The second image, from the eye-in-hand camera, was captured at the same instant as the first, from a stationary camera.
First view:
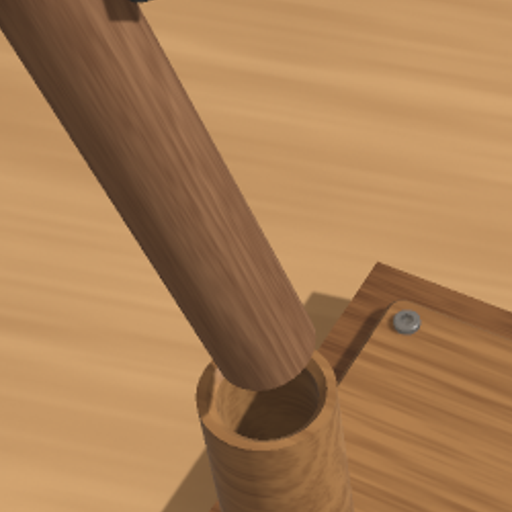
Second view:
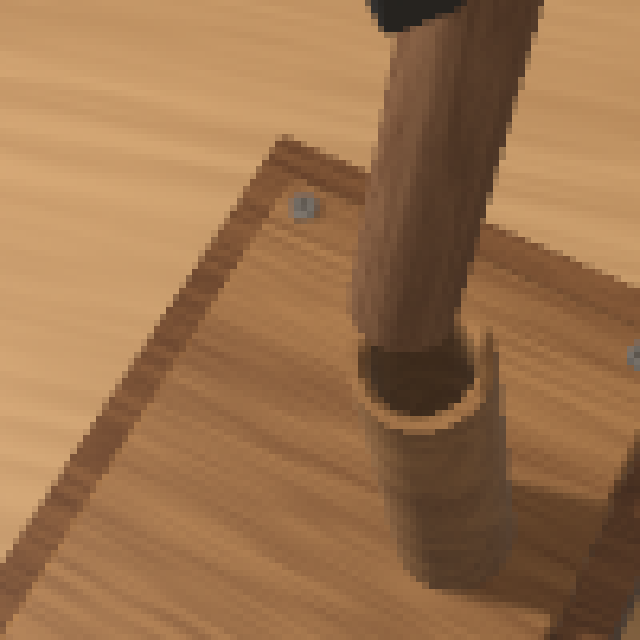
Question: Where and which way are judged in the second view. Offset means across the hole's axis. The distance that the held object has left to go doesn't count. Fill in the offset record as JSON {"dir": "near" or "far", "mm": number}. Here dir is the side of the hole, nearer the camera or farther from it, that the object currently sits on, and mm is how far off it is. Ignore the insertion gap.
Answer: {"dir": "far", "mm": 2}
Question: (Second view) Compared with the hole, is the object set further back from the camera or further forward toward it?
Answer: Further back
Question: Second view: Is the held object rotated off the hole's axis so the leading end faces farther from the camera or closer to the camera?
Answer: Closer
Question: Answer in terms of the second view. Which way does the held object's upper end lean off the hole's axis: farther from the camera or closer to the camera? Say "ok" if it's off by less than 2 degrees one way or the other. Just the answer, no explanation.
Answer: Farther
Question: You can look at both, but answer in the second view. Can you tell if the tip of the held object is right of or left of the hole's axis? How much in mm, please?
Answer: Left, 1 mm
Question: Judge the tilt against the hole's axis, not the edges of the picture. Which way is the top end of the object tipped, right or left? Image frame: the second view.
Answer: It's tipped right.
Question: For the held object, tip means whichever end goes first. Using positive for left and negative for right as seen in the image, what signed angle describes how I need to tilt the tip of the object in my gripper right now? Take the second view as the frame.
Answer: -12°
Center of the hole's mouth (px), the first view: [266, 392]
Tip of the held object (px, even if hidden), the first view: [267, 348]
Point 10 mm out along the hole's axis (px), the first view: [258, 347]
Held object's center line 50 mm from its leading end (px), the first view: [128, 114]
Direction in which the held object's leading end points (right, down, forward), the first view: [0.21, 0.46, 0.86]
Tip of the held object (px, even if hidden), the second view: [402, 305]
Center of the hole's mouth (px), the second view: [422, 359]
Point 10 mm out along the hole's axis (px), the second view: [416, 325]
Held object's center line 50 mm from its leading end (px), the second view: [460, 52]
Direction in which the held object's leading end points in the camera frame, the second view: [-0.16, 0.66, 0.73]
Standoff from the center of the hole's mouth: 12 mm
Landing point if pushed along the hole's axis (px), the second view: [410, 346]
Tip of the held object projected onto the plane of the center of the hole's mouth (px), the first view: [276, 402]
